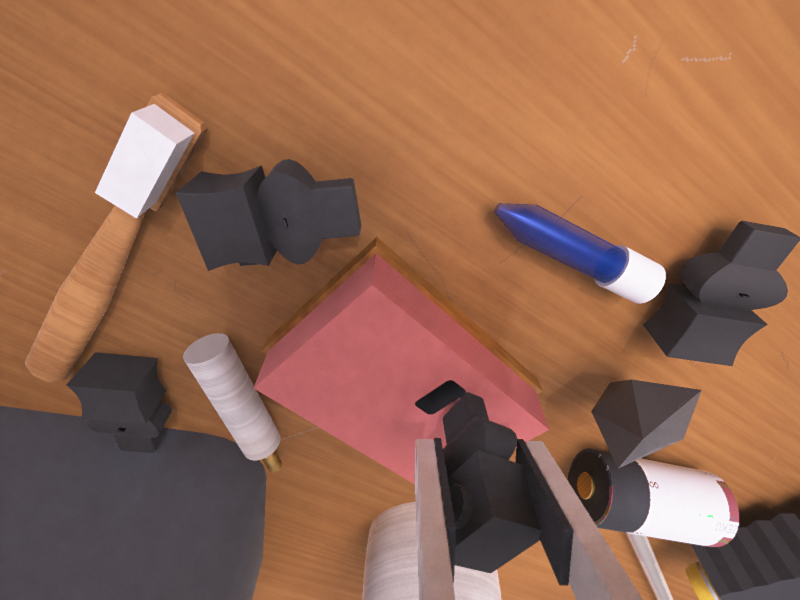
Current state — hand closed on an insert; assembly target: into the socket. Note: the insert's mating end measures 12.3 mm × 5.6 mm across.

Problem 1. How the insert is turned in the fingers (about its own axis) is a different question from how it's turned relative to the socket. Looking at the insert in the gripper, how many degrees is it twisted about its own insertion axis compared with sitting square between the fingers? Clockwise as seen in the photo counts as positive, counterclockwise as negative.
30°
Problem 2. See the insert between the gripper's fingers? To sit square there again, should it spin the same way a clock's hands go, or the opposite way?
It should spin the opposite way to a clock's hands, by 30°.
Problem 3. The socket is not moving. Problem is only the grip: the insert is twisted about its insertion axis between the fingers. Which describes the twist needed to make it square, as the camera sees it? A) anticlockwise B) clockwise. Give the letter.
A
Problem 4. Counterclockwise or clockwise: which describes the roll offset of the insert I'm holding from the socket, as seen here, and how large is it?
Counterclockwise, 14°.
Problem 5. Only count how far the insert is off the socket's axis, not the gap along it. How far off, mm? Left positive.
-5.7 mm
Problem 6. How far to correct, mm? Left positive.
5.7 mm
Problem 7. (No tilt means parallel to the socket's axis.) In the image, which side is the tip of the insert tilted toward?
Left
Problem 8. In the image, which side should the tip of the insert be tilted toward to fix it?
Right
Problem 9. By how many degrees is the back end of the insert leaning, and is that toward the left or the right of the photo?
3°, toward the right.
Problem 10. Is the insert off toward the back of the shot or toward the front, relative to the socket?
Toward the back
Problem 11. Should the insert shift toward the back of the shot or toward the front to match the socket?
Toward the front
